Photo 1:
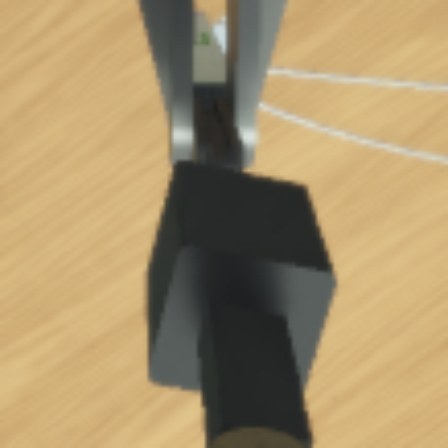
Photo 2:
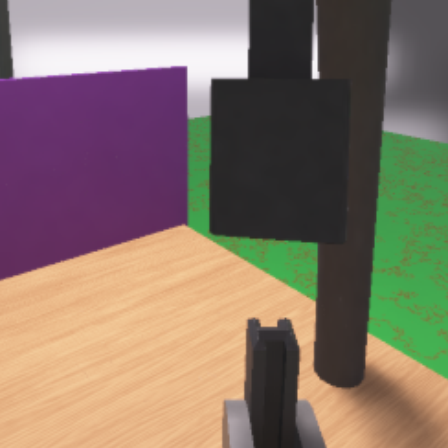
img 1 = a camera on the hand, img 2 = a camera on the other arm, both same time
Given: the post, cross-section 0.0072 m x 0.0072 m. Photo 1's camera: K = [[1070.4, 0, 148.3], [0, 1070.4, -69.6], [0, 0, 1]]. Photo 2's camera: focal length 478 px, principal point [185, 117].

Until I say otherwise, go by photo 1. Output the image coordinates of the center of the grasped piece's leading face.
[226, 232]
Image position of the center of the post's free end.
[221, 169]
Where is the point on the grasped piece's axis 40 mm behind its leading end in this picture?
[257, 434]
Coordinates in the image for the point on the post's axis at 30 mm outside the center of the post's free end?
[242, 238]
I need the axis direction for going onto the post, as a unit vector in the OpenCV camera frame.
[-0.02, -0.07, 1.00]
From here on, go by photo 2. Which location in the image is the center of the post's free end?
[272, 328]
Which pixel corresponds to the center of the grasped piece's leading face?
[276, 222]
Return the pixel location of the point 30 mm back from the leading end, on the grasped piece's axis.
[280, 29]
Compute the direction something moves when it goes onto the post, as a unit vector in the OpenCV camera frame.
[0.00, 0.97, 0.24]
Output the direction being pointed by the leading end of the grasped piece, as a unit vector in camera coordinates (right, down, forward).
[-0.01, 1.00, 0.06]
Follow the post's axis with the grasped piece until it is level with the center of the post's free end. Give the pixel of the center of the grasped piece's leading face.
[272, 312]
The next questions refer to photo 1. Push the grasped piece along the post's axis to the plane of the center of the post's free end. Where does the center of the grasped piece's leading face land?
[216, 195]
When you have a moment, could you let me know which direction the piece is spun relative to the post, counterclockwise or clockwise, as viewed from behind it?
Clockwise
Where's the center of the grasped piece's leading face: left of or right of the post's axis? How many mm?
Left, 1.8 mm
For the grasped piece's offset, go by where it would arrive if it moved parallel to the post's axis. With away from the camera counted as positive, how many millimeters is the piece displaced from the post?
3.7 mm
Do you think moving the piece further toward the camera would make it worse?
No
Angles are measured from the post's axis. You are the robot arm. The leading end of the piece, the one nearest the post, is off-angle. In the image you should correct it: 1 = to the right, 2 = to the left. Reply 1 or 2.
2
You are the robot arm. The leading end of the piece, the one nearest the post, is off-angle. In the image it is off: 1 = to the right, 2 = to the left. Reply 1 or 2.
1
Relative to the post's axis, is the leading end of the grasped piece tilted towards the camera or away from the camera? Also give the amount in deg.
Towards, 10 degrees
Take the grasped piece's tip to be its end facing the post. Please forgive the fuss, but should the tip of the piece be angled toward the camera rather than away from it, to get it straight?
No
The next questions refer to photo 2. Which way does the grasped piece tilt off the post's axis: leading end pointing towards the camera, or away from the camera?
Towards
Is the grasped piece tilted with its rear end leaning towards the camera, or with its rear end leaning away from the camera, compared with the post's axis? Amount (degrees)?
Away, 10 degrees
